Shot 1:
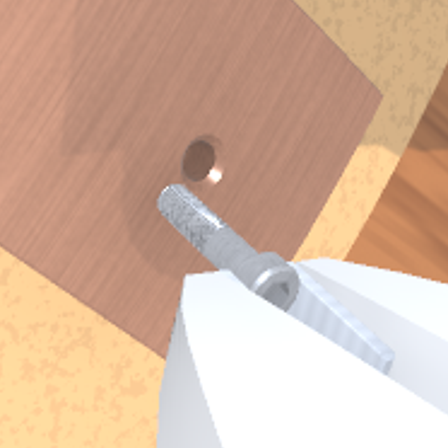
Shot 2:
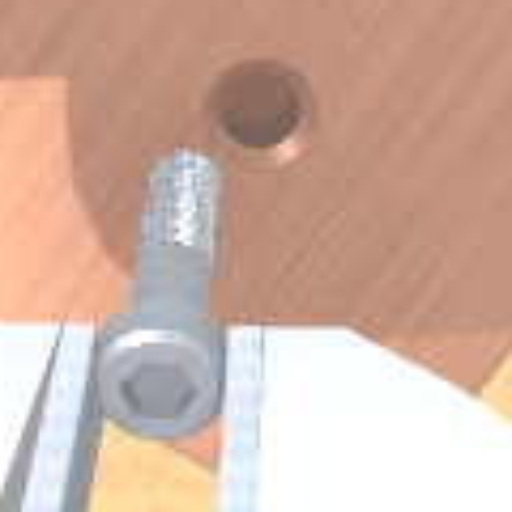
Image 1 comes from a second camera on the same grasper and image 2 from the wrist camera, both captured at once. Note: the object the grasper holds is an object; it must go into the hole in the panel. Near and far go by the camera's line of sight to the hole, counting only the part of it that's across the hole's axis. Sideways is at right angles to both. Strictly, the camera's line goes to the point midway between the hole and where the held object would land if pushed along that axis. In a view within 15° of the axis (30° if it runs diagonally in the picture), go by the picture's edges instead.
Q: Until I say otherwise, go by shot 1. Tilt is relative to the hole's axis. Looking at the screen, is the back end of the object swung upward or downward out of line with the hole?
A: downward
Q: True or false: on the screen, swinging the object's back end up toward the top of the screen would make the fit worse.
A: False
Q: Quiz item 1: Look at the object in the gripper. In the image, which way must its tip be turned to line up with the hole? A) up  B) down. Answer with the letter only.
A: B
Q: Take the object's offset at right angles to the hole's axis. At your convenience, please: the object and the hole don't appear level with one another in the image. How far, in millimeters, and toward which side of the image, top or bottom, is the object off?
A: Toward the bottom, 5.1 mm
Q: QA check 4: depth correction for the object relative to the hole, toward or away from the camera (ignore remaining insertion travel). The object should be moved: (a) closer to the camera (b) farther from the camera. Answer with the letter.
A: b
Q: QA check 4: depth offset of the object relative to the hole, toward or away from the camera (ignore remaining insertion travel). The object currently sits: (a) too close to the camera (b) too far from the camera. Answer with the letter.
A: a
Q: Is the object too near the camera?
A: Yes
